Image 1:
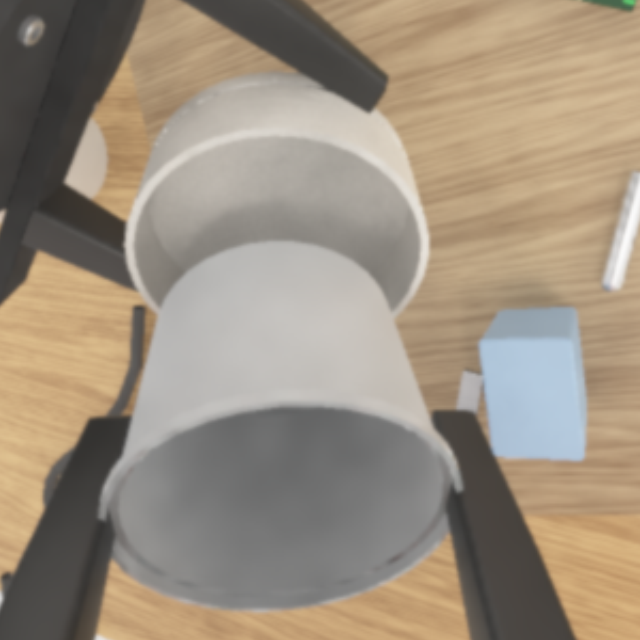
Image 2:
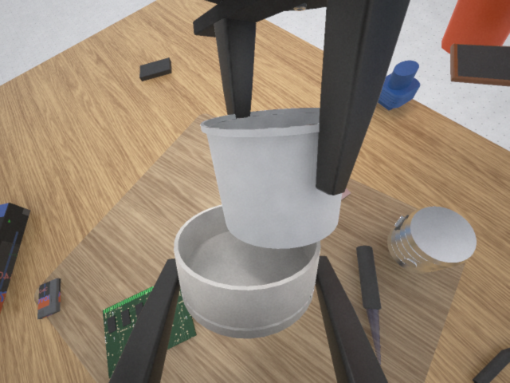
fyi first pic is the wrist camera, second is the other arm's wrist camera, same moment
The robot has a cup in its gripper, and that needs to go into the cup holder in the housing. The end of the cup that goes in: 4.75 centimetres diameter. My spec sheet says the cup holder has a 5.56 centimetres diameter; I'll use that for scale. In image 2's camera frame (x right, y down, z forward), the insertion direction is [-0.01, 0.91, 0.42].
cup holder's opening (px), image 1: (279, 261)
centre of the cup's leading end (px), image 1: (275, 336)
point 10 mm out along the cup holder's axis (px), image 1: (279, 297)
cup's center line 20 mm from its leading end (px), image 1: (280, 414)
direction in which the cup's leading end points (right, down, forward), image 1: [-0.11, -0.57, 0.82]
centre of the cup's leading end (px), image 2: (280, 213)
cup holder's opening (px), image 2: (248, 233)
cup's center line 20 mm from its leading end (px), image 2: (278, 170)
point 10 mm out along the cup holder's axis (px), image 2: (247, 212)
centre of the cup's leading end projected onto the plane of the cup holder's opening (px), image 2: (279, 224)
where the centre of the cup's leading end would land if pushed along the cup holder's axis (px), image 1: (276, 317)
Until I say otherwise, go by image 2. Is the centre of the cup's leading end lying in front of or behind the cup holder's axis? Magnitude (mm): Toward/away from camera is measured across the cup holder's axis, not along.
behind, 8 mm
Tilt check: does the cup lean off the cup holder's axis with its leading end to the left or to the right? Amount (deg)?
right, 5.1 degrees
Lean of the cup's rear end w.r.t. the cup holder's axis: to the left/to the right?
left
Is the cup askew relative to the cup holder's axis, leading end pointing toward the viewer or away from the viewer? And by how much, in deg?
toward, 0.3 degrees
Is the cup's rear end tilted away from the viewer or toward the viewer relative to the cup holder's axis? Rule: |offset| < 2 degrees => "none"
none
